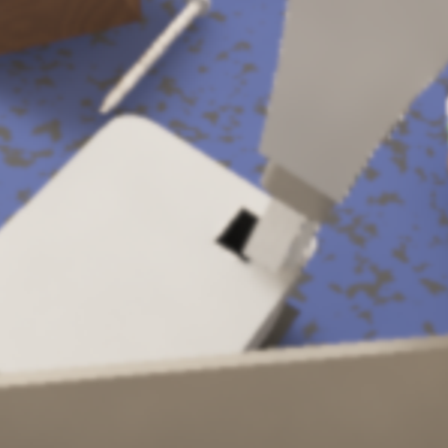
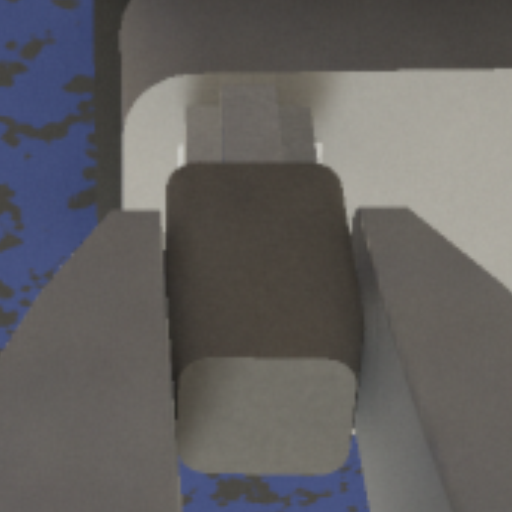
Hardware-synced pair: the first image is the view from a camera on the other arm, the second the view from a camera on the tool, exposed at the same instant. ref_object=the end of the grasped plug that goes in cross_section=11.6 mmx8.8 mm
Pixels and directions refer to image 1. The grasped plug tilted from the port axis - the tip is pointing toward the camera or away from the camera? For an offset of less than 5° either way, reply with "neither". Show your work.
If it were straight, the grasped plug would be seen about 48° from end-on
It's seen about 50° from end-on
Its back end leans 50 - 48 = 2° away from the camera, so its tip points toward the camera
=> neither
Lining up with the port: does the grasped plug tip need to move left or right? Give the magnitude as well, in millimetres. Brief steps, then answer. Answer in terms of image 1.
Tip at (272, 247), port at (244, 234)
Gap along the axis ≈ 0.4 mm
Pushed straight in, it lands at (271, 249)
Its miss has a component of 30.4 px right
Scale that way ≈ 5.65 px/mm
Offset = 30.4 / 5.65 = 5.4 mm
=> left, 5.4 mm
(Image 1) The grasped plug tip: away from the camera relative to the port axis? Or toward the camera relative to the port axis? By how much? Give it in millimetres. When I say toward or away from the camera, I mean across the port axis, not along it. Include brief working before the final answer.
Image 1: tip at (272, 247), port at (244, 234)
Image 2: tip at (245, 135), port at (248, 182)
Let g be the gap along the axis, d the offset away from image 1's camera, and s the offset to the right in image 1
s ≈ 5.4 mm
In image 1 it looks 0.1 mm out along the axis: 0.74 g + 0.67 d - 0.01 s = 0.1
In image 2 it looks 0.4 mm across the axis (right is positive): -1.0 d + 0.04 s = 0.4
Solving: g = 0.4 mm, d = -0.2 mm
=> toward, 0.2 mm
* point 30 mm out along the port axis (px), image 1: (305, 109)
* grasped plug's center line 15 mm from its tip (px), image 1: (303, 186)
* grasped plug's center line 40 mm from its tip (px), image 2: (264, 410)
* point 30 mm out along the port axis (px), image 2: (278, 377)
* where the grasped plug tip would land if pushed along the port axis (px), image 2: (245, 133)
